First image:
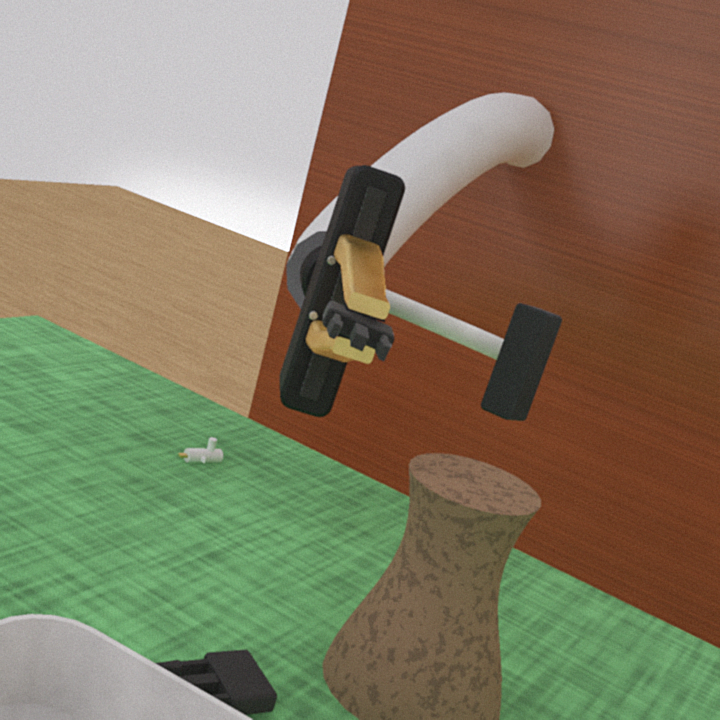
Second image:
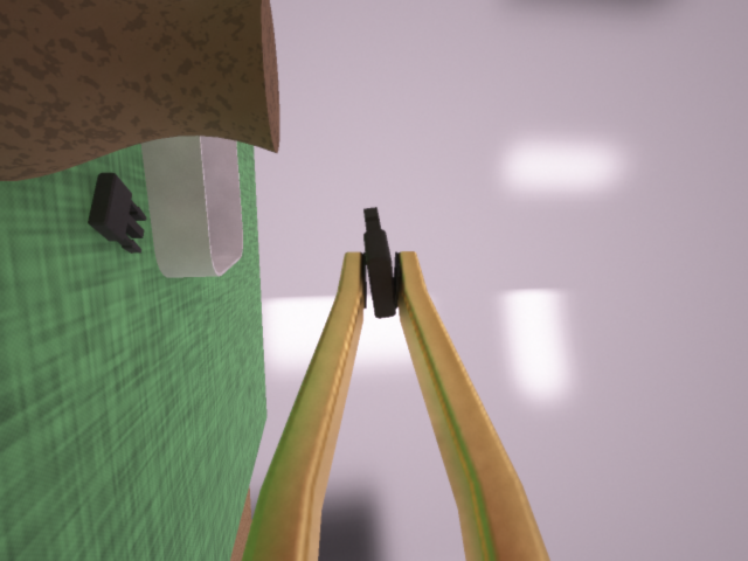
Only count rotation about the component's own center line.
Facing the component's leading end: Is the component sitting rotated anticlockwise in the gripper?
no
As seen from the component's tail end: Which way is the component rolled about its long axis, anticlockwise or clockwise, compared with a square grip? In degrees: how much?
6.2° anticlockwise
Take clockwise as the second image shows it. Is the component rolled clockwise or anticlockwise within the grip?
anticlockwise
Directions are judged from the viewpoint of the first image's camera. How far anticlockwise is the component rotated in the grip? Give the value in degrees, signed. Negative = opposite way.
-6.2
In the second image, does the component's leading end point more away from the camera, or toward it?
away
